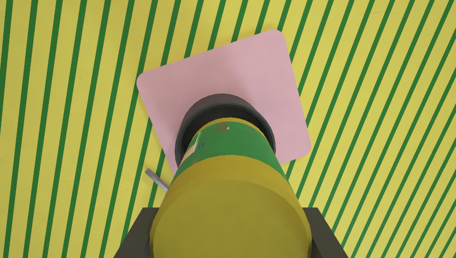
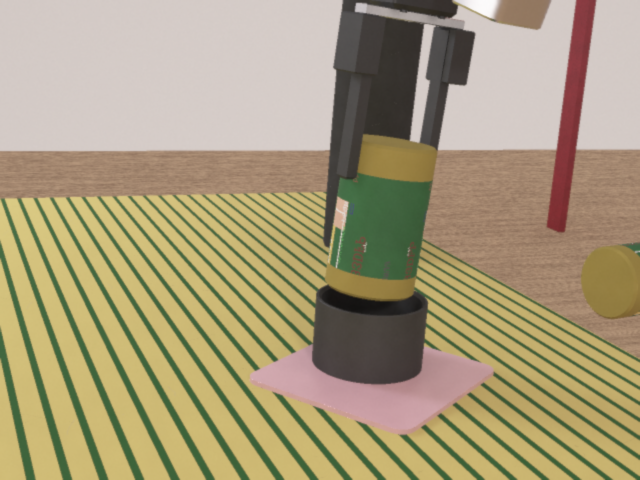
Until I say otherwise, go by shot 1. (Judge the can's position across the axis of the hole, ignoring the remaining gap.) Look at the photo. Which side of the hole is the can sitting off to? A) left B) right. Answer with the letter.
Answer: B

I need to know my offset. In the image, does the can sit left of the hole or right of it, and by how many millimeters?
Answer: Right of it, 1.4 mm

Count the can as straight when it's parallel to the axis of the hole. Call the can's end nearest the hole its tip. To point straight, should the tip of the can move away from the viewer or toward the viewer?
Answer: toward

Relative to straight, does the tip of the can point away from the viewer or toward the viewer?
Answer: away

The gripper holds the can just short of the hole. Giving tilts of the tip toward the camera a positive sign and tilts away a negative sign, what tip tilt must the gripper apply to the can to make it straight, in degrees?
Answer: +2.0°

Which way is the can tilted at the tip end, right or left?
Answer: Right

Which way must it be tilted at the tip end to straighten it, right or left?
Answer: left

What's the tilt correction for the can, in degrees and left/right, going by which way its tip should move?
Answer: 4.7° left

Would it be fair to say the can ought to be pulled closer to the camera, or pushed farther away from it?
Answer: pulled
